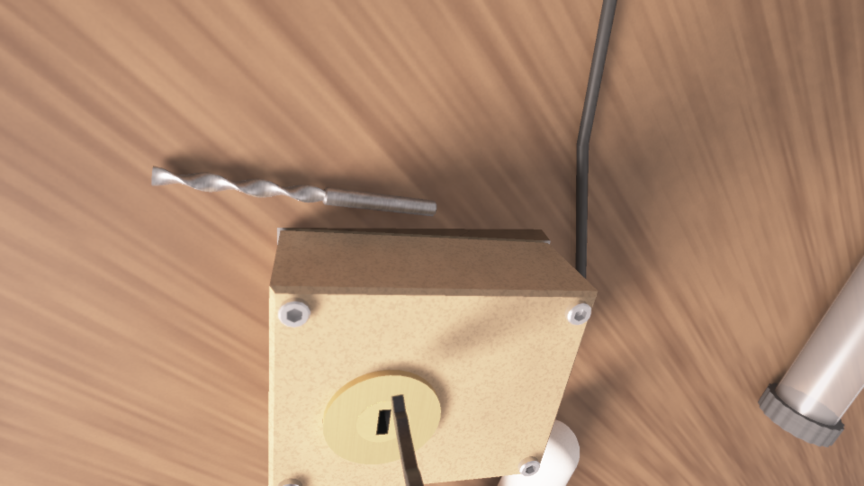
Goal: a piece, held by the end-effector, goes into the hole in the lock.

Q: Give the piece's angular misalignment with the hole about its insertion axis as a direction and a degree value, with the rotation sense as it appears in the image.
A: anticlockwise 9 deg

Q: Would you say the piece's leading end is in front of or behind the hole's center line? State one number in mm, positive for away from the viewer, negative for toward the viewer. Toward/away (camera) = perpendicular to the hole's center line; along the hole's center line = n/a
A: -12.8

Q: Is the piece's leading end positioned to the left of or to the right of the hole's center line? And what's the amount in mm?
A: right, 4.2 mm

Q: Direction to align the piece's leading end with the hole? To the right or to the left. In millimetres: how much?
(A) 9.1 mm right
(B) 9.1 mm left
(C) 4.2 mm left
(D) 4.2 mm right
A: C

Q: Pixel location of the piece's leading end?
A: [396, 398]

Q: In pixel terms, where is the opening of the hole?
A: [383, 422]

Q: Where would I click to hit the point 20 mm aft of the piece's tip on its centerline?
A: [411, 470]

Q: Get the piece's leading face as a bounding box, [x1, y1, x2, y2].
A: [390, 393, 402, 403]

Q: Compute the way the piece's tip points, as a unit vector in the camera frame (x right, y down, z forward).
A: [-0.23, -0.42, 0.88]

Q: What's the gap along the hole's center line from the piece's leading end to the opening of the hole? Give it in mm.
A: 6.0 mm

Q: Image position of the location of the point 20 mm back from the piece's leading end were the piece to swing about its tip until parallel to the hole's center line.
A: [411, 470]

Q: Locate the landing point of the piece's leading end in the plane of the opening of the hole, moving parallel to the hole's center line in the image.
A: [393, 381]

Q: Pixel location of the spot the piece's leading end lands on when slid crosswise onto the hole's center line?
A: [386, 440]
